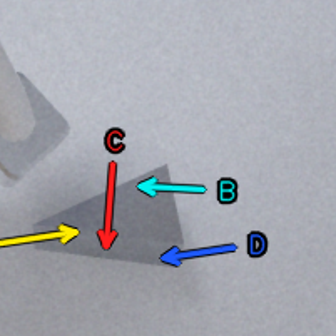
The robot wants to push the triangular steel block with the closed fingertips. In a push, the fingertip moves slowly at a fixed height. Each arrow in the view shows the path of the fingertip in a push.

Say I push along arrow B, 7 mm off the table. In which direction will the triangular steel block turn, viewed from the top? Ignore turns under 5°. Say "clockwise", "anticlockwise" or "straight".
anticlockwise
